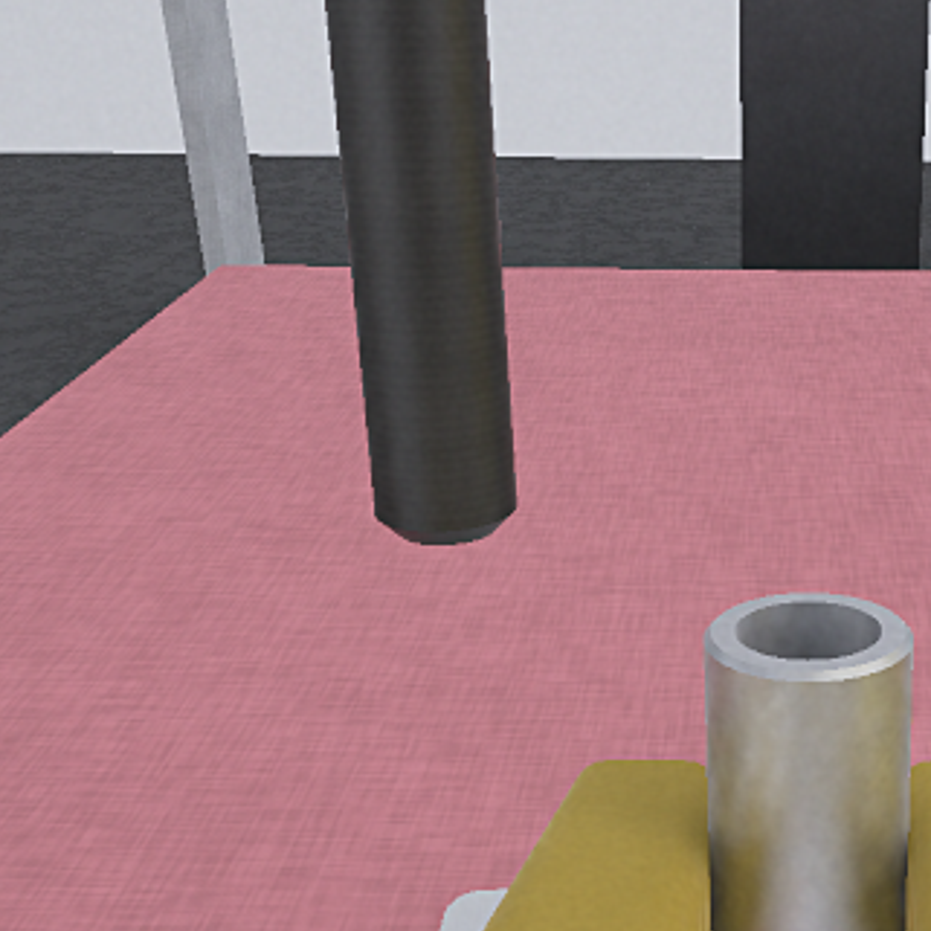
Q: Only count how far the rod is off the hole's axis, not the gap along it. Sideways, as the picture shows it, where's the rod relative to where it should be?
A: Too far left
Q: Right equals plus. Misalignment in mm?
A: -18.9 mm
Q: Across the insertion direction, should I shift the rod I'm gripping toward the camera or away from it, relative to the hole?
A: I should shift it toward the camera.
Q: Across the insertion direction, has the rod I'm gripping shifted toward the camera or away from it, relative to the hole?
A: It has shifted away from the camera.
